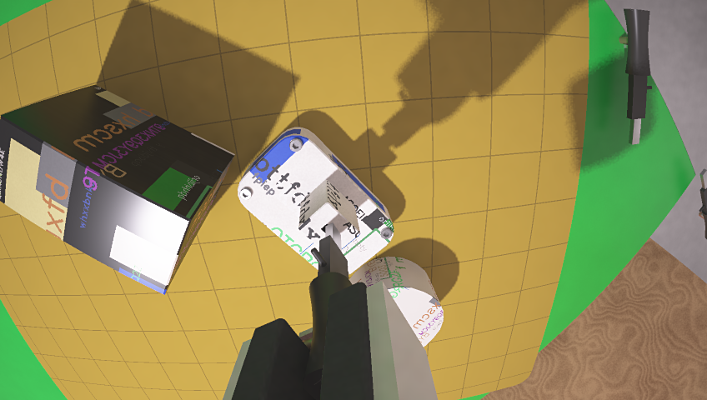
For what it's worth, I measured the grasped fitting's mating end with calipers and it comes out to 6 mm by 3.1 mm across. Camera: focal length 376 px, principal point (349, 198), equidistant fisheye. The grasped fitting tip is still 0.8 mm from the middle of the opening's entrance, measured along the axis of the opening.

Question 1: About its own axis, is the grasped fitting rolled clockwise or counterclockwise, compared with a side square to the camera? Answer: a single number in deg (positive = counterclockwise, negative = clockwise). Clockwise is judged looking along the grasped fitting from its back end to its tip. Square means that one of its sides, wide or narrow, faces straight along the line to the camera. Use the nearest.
30

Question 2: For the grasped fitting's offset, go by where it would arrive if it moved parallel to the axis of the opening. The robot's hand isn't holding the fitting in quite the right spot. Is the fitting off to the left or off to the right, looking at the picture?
It's off to the right.

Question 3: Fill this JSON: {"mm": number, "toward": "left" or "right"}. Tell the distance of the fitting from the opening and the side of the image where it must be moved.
{"mm": 1.3, "toward": "left"}

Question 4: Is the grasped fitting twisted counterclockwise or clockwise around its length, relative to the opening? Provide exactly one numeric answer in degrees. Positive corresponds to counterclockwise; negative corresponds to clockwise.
-13

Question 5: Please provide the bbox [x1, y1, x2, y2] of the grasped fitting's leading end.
[325, 222, 341, 238]

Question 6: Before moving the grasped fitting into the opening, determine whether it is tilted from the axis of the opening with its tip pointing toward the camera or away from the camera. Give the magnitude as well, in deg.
away, 1°

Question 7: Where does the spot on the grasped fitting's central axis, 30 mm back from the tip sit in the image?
(334, 278)

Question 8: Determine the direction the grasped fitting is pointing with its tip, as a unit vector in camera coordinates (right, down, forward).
[-0.05, -0.39, 0.92]

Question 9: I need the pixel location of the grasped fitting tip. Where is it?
(333, 230)

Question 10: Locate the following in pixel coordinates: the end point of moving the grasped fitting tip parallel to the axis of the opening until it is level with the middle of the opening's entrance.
(333, 229)

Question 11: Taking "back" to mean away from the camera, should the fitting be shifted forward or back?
back

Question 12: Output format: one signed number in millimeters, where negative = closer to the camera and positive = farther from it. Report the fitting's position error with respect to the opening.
-0.8

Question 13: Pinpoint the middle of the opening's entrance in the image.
(329, 231)

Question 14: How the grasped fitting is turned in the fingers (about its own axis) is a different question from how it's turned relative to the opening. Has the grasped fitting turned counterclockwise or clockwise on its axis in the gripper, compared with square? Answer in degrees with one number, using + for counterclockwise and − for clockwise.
0
